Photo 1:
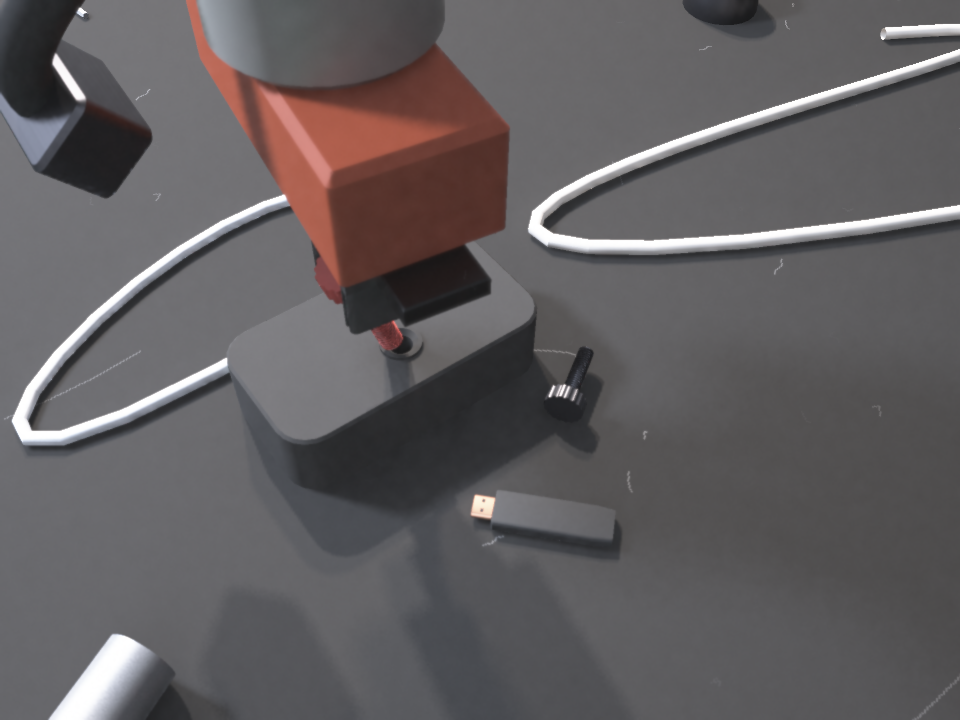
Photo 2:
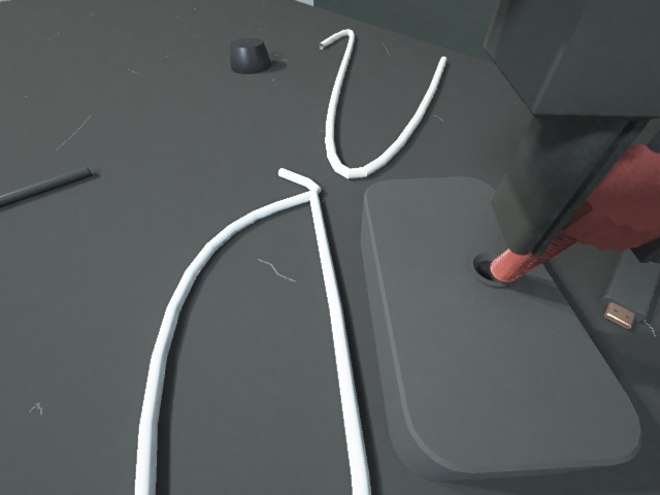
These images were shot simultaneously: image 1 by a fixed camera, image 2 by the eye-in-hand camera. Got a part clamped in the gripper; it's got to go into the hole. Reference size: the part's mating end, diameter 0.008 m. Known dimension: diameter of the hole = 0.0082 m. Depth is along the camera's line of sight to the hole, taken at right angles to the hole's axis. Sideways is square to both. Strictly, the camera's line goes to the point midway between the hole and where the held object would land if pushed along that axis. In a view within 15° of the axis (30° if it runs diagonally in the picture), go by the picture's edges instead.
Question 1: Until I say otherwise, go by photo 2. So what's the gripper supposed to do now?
Tilt the part's tail end 10 degrees left and 13 degrees to the far side, pivoting on its bottom. Shift the part 2.9 mm left and 2.3 mm to the far side. Then slide it straight in.
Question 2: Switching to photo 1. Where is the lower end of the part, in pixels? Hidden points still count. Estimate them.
[391, 340]
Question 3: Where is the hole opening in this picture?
[400, 341]
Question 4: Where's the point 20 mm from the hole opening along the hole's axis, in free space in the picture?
[397, 301]
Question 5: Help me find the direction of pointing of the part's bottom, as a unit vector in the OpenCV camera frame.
[0.23, 0.49, 0.84]
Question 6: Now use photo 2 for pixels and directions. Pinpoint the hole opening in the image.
[492, 267]
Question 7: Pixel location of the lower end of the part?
[503, 270]
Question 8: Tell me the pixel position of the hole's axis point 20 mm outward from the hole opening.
[521, 222]
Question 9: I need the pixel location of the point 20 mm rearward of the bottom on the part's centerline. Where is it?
[543, 242]
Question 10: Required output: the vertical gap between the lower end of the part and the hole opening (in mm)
3.4
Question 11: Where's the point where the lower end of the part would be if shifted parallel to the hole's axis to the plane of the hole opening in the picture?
[498, 276]
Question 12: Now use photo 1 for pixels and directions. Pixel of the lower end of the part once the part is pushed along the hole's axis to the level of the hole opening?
[392, 347]
